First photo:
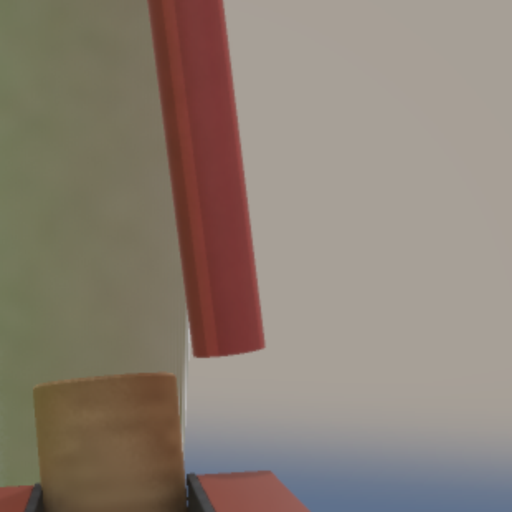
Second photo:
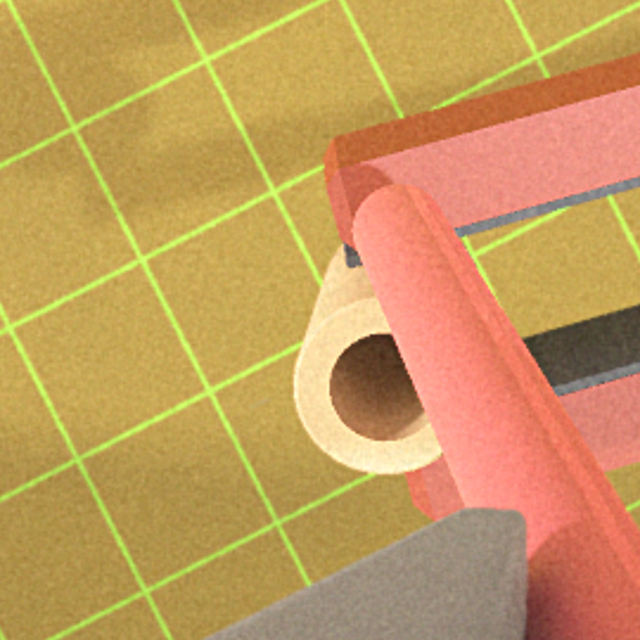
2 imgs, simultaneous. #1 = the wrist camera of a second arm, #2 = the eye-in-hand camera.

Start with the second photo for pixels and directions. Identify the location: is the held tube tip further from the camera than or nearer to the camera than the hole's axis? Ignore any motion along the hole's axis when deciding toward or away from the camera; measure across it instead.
Nearer

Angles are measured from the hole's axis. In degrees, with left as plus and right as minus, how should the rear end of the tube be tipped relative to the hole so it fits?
+10.1°

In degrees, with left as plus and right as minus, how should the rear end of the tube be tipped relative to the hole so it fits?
+10.1°
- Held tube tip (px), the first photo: (229, 351)
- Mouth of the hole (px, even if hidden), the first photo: (104, 379)
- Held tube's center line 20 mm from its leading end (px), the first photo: (207, 182)
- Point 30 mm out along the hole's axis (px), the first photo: (83, 139)
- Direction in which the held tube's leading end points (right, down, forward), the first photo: [0.13, 0.98, 0.13]
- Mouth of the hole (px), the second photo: (385, 387)
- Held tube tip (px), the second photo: (398, 229)
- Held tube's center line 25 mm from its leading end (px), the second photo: (436, 302)
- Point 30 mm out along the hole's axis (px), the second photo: (364, 502)
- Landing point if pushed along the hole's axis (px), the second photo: (399, 224)
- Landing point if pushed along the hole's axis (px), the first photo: (230, 366)
